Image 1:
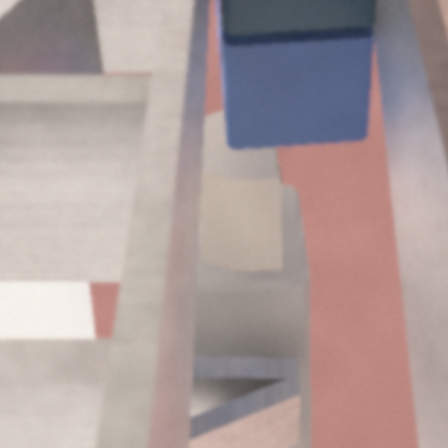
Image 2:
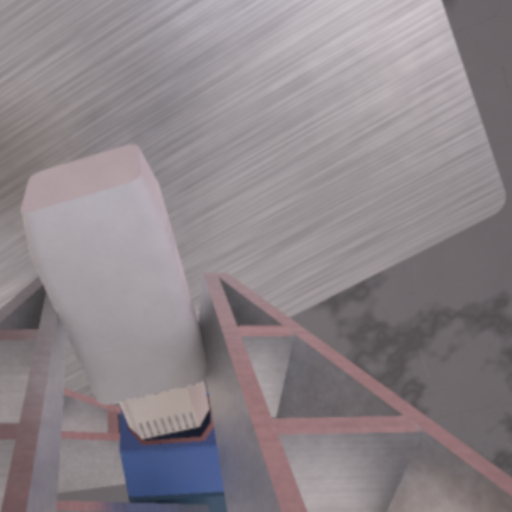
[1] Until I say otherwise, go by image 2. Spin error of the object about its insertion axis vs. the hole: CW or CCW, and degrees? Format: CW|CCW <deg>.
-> CCW 2.1
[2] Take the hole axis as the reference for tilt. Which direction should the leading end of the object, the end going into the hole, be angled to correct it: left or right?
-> left
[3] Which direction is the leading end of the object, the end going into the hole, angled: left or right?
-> right
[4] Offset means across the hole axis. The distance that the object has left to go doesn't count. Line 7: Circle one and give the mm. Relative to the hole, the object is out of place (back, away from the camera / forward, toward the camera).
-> Forward, toward the camera, 5.5 mm
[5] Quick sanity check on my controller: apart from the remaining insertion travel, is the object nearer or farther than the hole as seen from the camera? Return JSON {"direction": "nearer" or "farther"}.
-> {"direction": "nearer"}
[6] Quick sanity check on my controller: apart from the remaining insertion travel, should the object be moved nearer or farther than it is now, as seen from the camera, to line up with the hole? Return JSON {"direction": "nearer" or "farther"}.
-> {"direction": "farther"}
